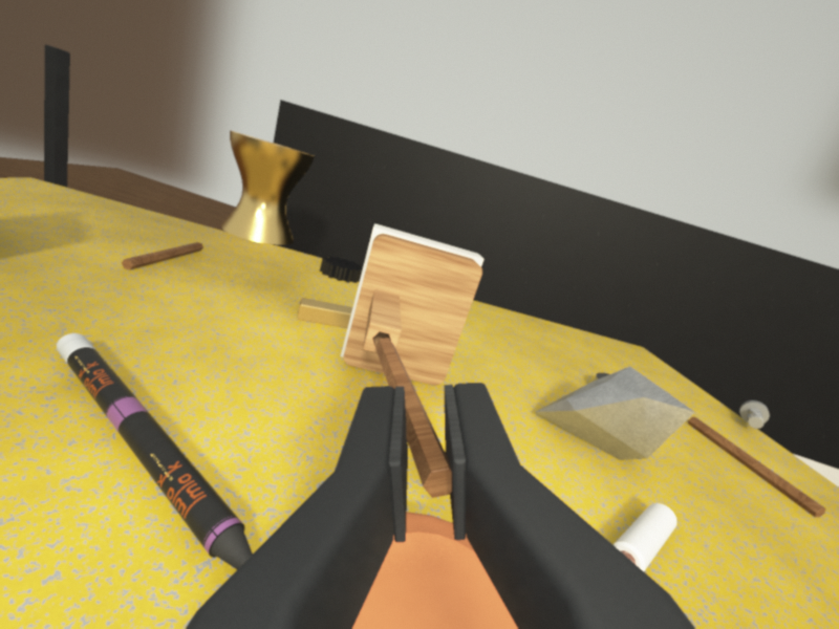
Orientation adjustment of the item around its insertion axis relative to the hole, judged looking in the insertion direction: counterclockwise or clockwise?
clockwise
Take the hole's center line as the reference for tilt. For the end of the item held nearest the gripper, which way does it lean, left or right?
right
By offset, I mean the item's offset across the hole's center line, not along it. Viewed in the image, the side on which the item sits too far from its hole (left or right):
Right
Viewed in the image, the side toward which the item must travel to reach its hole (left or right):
Left
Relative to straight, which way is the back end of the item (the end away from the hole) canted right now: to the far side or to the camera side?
Camera side
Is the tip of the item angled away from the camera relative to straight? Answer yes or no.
yes
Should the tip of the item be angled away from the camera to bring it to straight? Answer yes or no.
no
